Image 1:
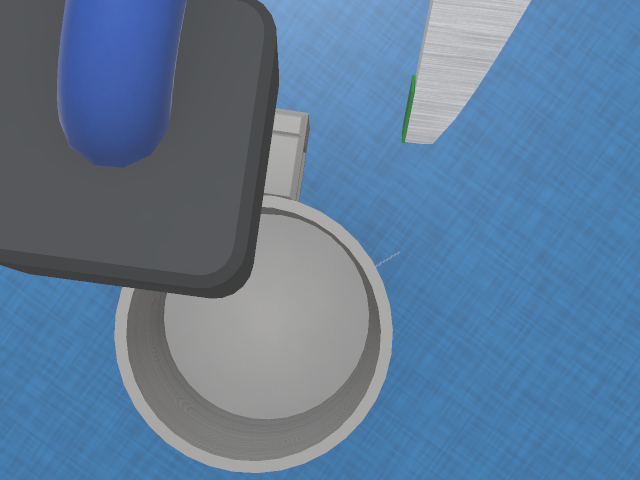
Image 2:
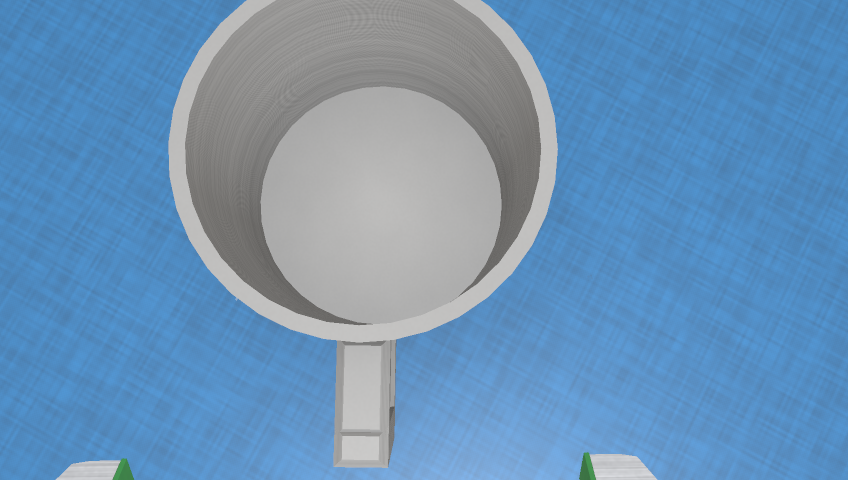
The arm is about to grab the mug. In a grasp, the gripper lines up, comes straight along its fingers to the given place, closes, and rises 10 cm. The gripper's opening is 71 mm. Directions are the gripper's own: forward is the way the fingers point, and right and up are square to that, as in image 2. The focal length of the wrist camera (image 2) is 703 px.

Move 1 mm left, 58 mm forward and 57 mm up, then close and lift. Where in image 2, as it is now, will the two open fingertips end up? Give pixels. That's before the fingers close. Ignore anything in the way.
(157, 3) and (546, 0)

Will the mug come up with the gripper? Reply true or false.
false

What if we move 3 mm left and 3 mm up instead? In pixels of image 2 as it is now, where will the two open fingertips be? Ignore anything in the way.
(104, 456) and (561, 450)

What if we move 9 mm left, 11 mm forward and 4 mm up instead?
(93, 401) and (515, 396)

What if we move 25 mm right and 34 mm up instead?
(263, 301) and (799, 295)

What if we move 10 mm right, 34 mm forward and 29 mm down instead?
(258, 431) and (580, 426)

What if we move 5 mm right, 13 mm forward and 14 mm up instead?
(168, 347) and (605, 342)
